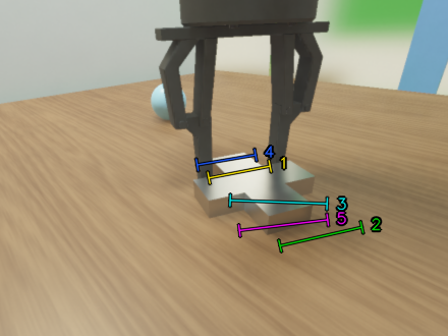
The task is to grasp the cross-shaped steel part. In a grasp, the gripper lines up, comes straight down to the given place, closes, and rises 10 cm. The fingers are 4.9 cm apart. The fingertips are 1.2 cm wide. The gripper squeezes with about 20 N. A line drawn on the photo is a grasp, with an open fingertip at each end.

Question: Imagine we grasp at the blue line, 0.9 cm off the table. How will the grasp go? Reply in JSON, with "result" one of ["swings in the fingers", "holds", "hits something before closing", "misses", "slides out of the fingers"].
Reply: {"result": "holds"}
